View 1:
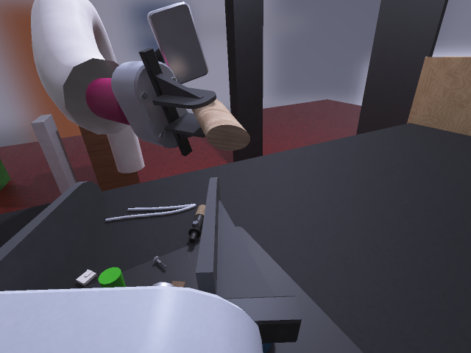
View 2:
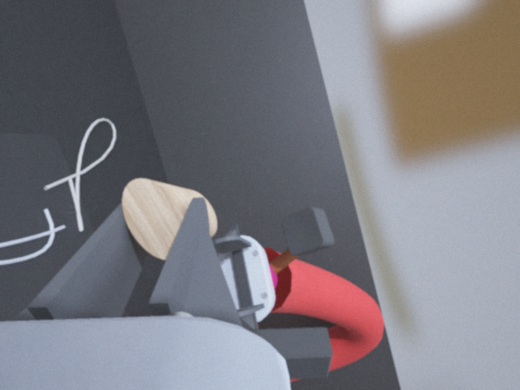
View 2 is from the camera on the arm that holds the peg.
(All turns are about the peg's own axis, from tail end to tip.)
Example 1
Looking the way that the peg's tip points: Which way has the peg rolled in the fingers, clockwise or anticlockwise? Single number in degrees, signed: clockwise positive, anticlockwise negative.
-30
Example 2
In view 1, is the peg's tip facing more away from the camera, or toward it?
Toward
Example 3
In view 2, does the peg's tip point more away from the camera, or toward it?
Away
